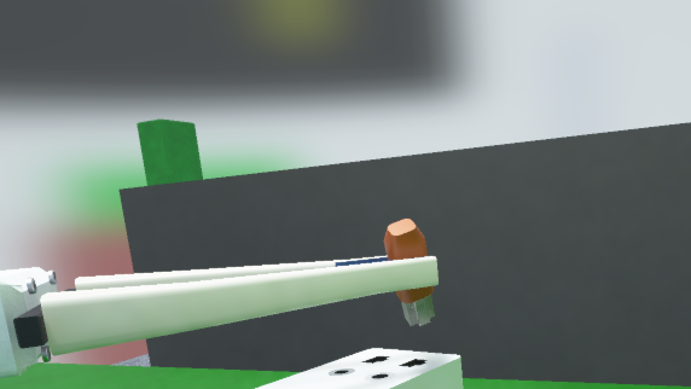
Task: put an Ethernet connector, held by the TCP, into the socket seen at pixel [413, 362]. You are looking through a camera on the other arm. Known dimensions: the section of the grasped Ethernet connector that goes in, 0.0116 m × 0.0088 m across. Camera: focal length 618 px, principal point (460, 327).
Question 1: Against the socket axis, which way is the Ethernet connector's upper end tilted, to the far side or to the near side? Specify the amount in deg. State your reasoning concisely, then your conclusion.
If it were straight, the Ethernet connector would be seen about 80° from end-on
It's seen about 46° from end-on
Its upper end leans 80 - 46 = 34° to the near side, so its tip points to the far side
Answer: Near side, 34 deg
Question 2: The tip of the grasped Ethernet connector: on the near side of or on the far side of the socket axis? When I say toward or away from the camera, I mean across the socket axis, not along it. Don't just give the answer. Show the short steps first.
Tip at (420, 317), socket at (413, 362)
Gap along the axis ≈ 18.5 mm
Pushed straight in, it lands at (423, 358)
Its miss has a component of 3.7 px to the far side
Scale that way ≈ 0.55 px/mm
Offset = 3.7 / 0.55 = 6.7 mm
Answer: Far side
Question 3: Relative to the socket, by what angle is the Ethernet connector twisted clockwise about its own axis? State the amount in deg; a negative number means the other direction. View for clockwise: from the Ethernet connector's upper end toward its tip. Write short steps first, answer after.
Across its tip, its midline runs from (408, 322) to (431, 311)
Matched to the socket, that would run from (412, 325) to (427, 308)
So it's rolled about 32° clockwise
Answer: +32
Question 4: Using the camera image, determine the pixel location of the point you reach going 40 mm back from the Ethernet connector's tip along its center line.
(405, 244)
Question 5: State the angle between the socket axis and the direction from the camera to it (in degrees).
76 deg
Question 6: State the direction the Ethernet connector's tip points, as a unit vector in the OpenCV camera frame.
[0.10, 0.69, 0.71]
